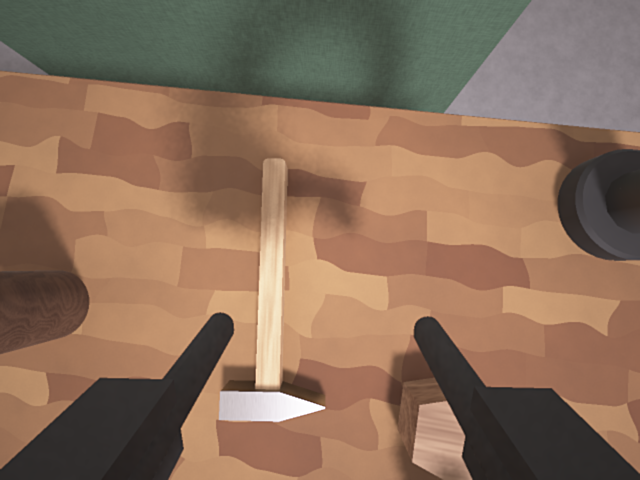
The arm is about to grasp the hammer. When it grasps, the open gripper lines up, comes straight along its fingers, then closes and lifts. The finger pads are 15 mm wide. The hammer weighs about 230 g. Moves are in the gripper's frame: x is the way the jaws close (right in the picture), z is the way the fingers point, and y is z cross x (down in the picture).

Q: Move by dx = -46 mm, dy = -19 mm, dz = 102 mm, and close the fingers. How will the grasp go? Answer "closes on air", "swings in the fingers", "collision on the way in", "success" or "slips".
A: swings in the fingers

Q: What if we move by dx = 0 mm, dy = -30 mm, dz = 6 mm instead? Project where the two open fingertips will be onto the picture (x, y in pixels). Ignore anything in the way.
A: (234, 262) and (415, 265)

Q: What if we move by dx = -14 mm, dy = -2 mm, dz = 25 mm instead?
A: (224, 297) and (374, 299)

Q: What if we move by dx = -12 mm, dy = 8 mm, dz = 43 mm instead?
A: (238, 299) and (371, 301)

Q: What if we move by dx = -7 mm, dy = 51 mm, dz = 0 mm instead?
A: (226, 412) and (389, 416)

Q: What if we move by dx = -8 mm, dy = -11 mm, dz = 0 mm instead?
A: (215, 304) and (397, 308)

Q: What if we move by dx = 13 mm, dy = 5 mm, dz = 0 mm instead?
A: (261, 335) and (439, 338)

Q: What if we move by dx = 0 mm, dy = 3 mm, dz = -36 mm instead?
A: (202, 390) and (444, 396)

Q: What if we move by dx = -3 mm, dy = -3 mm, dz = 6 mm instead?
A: (231, 313) and (403, 317)
